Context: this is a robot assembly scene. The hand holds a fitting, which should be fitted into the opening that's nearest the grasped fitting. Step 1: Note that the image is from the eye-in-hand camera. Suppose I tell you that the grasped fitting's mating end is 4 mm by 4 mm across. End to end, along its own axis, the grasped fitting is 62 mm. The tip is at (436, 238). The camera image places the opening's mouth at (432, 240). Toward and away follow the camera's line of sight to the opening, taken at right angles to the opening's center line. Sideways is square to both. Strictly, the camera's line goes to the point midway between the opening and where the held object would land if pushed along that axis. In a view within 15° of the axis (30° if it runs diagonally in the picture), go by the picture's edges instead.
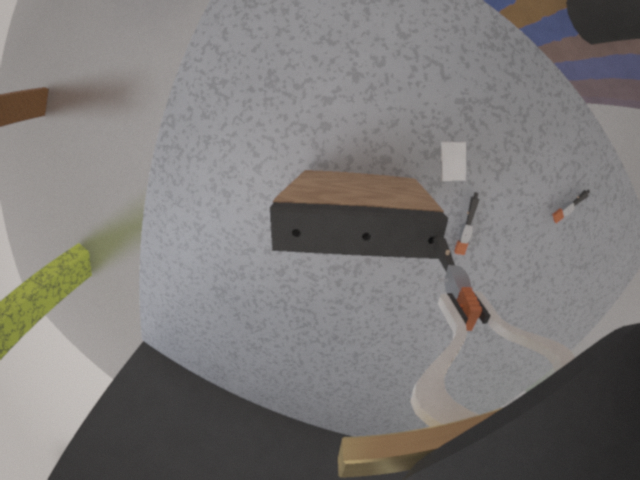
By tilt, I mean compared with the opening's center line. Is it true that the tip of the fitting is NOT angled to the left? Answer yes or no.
yes

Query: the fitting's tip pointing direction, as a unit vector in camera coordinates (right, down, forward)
[0.16, -0.48, 0.86]

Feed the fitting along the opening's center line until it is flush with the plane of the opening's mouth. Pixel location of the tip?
(436, 238)

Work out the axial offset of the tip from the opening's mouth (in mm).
0.4

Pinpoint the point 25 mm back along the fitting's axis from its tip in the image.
(448, 264)

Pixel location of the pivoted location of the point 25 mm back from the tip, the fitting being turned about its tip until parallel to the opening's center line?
(453, 262)

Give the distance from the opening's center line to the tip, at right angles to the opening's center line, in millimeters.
2.9
